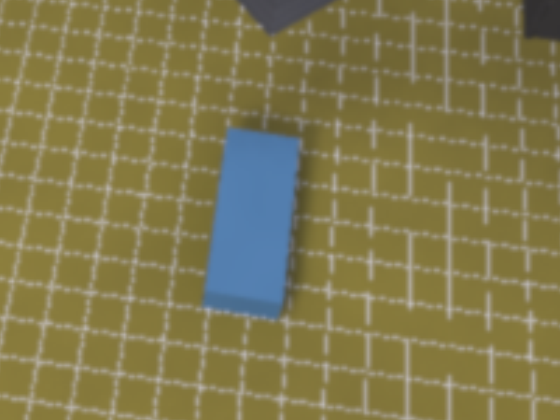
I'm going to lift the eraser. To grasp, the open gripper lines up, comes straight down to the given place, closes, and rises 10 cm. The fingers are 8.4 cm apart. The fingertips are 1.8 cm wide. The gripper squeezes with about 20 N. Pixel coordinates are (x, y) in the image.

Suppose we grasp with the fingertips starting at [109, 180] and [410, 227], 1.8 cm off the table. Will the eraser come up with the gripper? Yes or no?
No
